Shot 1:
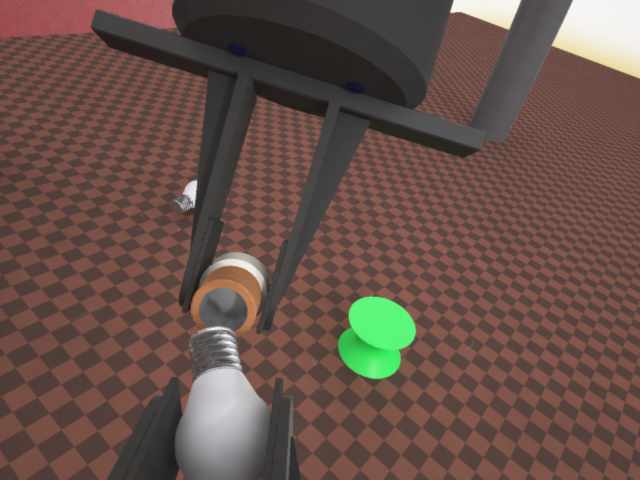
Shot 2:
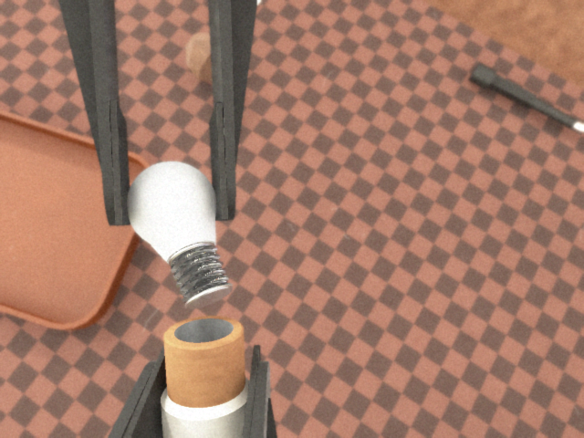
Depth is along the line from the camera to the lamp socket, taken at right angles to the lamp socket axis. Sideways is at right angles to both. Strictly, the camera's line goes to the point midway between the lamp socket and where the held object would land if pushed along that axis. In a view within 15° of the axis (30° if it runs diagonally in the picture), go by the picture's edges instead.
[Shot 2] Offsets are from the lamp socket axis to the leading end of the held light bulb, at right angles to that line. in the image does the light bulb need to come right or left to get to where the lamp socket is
left

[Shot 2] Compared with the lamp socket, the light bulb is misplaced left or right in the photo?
Right

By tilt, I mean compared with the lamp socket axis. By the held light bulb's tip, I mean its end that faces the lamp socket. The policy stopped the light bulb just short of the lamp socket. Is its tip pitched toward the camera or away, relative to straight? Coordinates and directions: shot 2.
Its tip is pitched toward the camera.

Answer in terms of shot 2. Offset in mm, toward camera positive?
-5.7 mm

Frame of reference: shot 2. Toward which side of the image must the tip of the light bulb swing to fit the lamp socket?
Left
